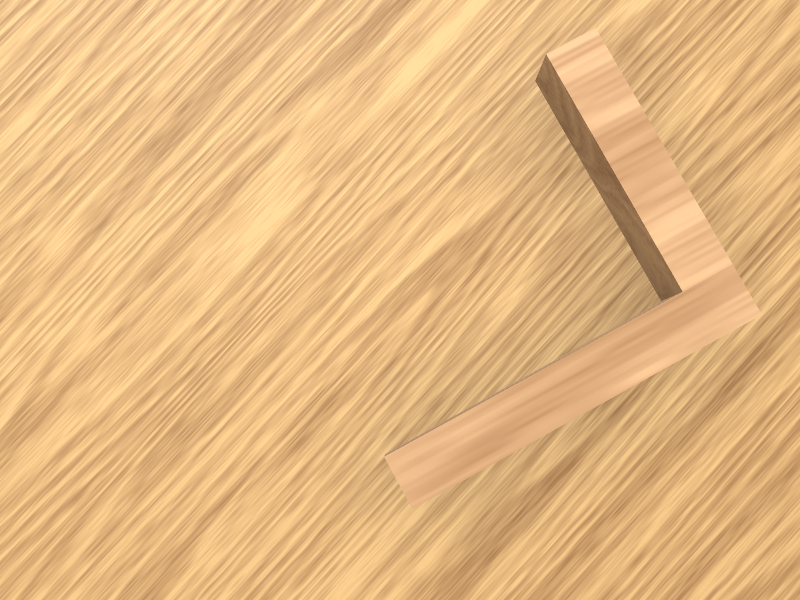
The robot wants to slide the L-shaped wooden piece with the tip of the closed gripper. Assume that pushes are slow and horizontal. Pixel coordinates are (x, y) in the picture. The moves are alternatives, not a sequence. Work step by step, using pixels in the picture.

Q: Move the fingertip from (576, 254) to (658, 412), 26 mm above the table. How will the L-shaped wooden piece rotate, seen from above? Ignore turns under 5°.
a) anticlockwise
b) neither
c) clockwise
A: Center of mass: (592, 295)
The line of the push goes through the center of mass.
That leaves almost no lever to turn it.
Answer: b

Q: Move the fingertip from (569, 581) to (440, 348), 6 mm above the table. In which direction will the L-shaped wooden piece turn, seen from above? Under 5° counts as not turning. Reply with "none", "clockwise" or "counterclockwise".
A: Center of mass: (592, 295)
Looking along the push, its line passes 54 mm left of the center of mass.
Pushing on the left turns it clockwise.
Answer: clockwise

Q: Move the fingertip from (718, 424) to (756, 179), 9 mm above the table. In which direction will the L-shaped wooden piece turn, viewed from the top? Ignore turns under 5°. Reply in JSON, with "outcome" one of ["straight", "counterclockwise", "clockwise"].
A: Center of mass: (592, 295)
Looking along the push, its line passes 51 mm right of the center of mass.
Pushing on the right turns it counterclockwise.
Answer: {"outcome": "counterclockwise"}

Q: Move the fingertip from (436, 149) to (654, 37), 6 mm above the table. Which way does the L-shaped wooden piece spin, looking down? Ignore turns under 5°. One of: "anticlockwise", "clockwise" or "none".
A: Center of mass: (592, 295)
Looking along the push, its line passes 72 mm left of the center of mass.
Pushing on the left turns it clockwise.
Answer: clockwise

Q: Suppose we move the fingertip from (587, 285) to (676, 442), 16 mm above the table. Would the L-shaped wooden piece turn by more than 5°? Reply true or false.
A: Center of mass: (592, 295)
The line of the push goes through the center of mass.
That leaves almost no lever to turn it.
Answer: false
